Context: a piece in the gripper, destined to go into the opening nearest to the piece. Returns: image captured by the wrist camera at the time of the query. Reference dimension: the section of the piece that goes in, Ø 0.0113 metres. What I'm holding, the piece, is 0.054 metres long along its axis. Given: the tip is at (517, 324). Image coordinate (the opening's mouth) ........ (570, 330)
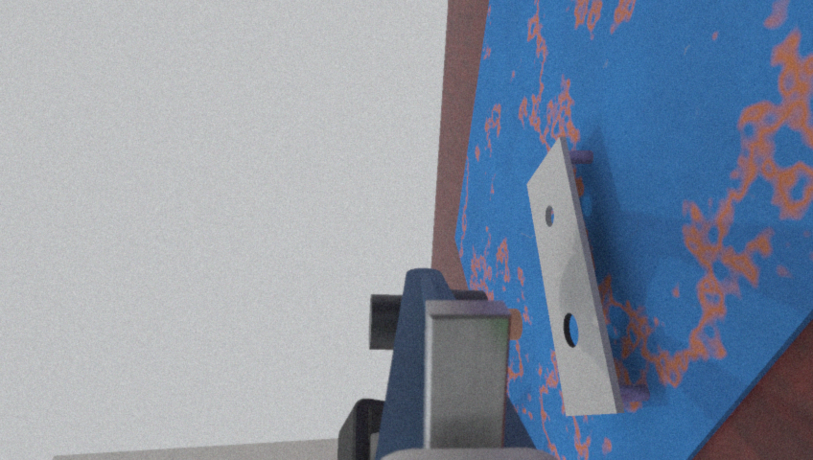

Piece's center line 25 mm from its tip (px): (450, 323)
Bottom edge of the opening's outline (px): (572, 347)
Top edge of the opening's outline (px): (568, 312)
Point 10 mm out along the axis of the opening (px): (543, 331)
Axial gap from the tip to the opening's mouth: 17.1 mm
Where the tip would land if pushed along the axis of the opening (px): (562, 322)
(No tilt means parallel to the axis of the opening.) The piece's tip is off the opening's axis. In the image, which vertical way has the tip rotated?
Down
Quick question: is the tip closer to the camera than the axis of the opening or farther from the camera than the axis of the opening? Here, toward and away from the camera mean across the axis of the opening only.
Farther
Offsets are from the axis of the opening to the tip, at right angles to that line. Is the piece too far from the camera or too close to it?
Too far from the camera, by 6.3 mm.
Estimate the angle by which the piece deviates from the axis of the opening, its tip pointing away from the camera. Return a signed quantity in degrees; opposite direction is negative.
1.2
